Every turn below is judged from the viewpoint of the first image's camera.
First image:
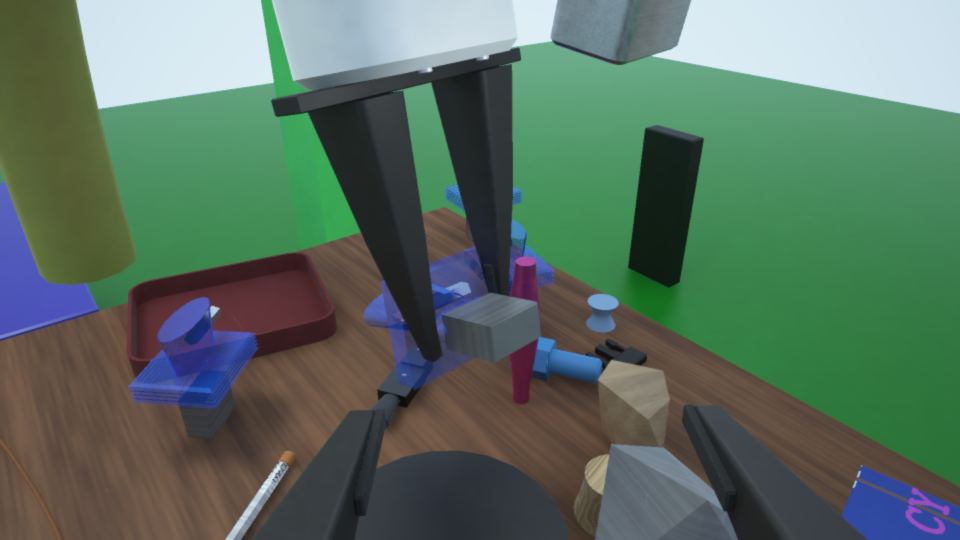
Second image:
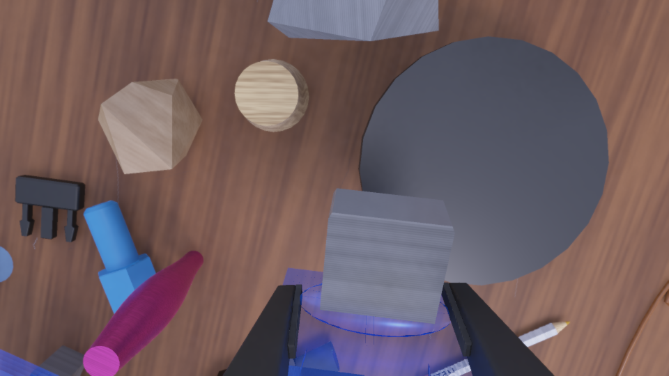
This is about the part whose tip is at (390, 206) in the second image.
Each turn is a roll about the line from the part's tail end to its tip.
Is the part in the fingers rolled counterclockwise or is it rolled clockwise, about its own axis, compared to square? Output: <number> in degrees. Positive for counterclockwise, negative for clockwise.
-4
